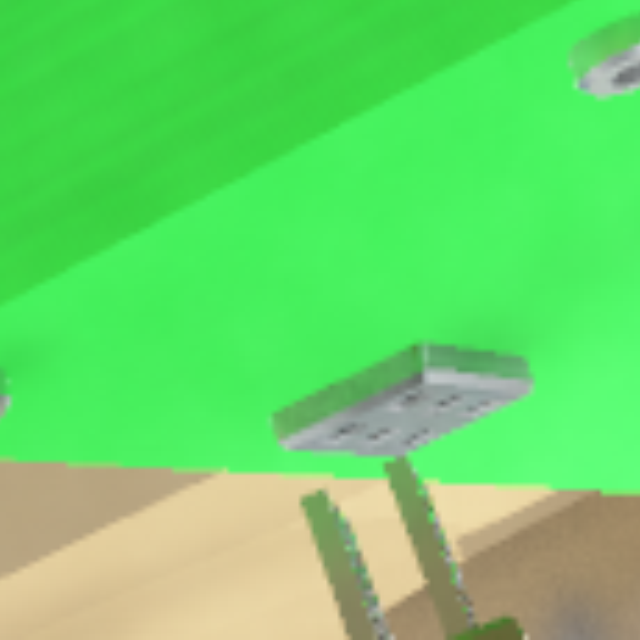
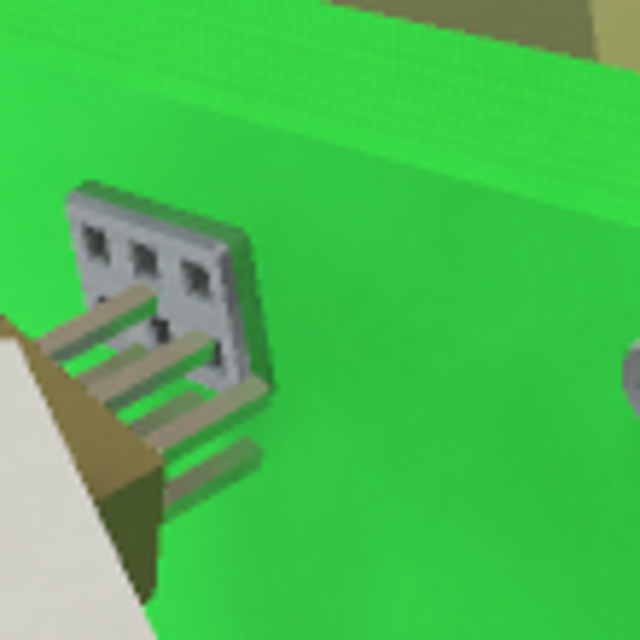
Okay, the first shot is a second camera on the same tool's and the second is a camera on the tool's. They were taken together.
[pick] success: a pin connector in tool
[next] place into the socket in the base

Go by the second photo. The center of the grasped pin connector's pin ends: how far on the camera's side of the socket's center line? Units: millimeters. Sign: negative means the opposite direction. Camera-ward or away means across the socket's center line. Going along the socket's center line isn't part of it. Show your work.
The second photo: tip at [202, 373], socket at [151, 299]
The first photo: tip at [365, 493], socket at [412, 421]
Let g be the gap along the axis, d the offset away from the second photo's camera, and s the offset downward in the second photo
s ≈ 3.8 mm
In the second photo it looks -0.4 mm out along the axis: 0.86 g + 0.51 d - 0.01 s = -0.4
In the first photo it looks -2.8 mm across the axis (right is positive): 0.81 d + 0.58 s = -2.8
Solving: g = 3.2 mm, d = -6.2 mm
=> +6.2
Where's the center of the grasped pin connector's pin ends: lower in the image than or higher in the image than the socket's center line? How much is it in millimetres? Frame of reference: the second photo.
Lower, 3.8 mm
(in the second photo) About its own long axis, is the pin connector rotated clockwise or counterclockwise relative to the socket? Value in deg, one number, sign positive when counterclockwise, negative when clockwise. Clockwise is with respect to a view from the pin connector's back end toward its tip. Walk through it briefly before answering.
Across its tip, its midline runs from [139, 320] to [267, 428]
Matched to the socket, that would run from [142, 349] to [265, 399]
So it's rolled about 22° clockwise
=> -22
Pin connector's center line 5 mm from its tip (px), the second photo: [108, 426]
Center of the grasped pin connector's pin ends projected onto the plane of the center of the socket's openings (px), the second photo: [260, 341]
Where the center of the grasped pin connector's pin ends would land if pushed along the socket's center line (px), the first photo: [337, 413]
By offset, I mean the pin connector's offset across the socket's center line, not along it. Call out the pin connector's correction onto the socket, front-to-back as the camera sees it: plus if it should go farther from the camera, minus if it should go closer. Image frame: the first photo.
+6.7 mm
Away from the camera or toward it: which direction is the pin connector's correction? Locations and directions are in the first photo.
Away from the camera.
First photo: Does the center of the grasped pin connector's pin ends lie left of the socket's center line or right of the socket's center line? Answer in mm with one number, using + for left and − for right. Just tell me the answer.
+2.9
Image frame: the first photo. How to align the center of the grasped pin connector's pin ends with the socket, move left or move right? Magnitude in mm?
Right, 2.9 mm
